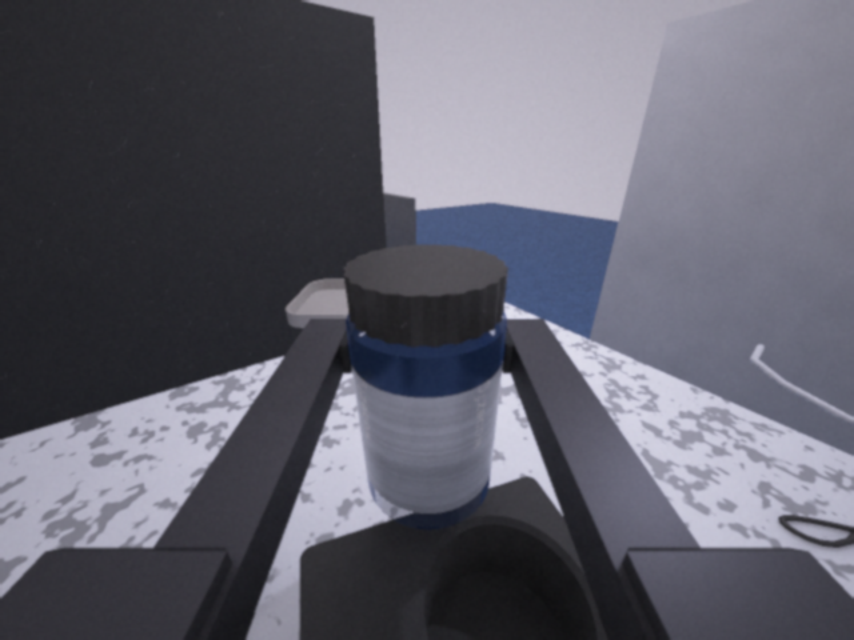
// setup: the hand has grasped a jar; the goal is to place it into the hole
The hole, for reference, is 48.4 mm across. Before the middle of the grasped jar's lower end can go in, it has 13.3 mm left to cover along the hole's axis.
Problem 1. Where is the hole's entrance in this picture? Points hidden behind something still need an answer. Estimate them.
(507, 602)
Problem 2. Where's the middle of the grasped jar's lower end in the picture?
(428, 472)
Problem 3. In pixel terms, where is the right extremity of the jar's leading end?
(484, 480)
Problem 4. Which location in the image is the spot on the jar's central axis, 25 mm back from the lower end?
(428, 419)
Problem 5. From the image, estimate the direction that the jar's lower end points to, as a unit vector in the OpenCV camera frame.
[0.01, 0.89, 0.45]
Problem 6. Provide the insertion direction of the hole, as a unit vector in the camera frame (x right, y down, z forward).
[0.00, 0.90, 0.44]
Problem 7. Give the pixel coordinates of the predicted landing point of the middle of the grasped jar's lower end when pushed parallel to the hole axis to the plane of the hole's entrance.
(428, 496)
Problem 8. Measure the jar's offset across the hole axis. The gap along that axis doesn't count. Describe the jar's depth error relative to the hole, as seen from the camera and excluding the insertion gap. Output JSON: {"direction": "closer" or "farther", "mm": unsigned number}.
{"direction": "farther", "mm": 28.9}
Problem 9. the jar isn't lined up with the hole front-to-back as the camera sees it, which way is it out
back, away from the camera
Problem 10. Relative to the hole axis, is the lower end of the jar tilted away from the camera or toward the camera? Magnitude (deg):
away, 0.8°
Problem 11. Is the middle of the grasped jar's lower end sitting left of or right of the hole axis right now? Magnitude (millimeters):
left, 28.2 mm
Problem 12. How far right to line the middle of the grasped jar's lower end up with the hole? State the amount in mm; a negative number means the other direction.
28.2
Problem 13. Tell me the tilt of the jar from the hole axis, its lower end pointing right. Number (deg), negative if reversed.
0.6
